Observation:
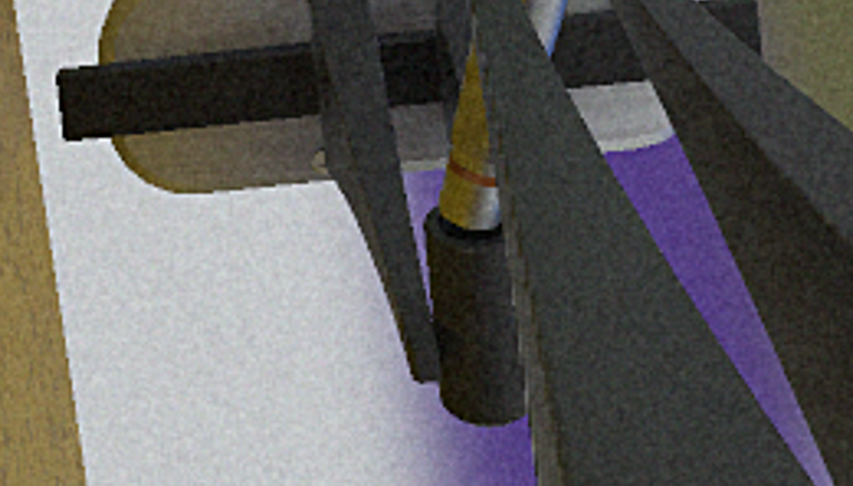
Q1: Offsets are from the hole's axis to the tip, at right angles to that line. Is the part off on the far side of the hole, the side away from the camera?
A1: No
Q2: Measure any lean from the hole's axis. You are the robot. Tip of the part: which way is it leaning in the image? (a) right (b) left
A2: b
